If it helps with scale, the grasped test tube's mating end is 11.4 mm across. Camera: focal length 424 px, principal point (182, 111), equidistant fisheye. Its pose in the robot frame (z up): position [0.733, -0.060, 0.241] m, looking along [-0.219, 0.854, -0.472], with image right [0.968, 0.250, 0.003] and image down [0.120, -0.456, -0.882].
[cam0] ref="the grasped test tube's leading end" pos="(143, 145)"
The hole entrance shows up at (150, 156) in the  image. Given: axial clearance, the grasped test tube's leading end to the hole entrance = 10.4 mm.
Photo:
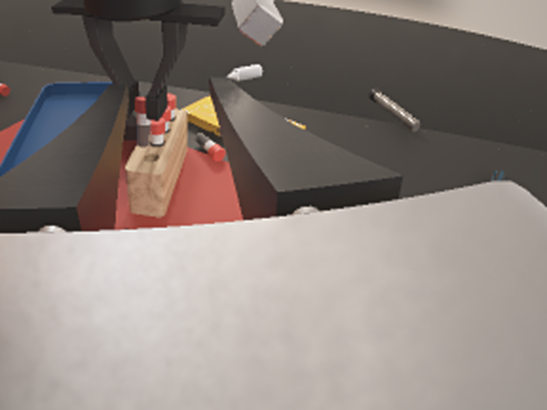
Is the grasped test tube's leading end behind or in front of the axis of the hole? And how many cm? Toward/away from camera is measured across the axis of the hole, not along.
Unclear from this view: somewhere between 0.9 cm in front and 0.3 cm behind. A closer look or another angle would help.
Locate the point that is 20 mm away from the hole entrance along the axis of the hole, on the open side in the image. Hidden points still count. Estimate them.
(149, 136)
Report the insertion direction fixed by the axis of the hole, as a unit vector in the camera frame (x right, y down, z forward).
[0.00, 0.88, 0.47]
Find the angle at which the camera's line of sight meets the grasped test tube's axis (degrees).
71
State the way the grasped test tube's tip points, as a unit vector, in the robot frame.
[0.02, -0.24, -0.97]
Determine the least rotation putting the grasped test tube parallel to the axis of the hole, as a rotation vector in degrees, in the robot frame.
[14, 1, 0]
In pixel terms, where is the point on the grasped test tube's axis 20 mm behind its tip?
(143, 122)
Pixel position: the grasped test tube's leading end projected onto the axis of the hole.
(150, 146)
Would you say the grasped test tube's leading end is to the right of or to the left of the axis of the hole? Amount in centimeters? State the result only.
0.6 cm left
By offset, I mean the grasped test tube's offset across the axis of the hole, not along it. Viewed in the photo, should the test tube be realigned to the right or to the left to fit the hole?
Right
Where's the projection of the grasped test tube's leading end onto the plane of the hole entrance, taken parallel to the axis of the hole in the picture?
(143, 156)
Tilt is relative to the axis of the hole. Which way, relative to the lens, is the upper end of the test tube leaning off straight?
Away from the lens
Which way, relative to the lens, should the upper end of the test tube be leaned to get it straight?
Toward the lens
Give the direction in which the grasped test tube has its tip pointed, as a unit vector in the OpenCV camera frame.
[-0.05, 0.97, 0.25]
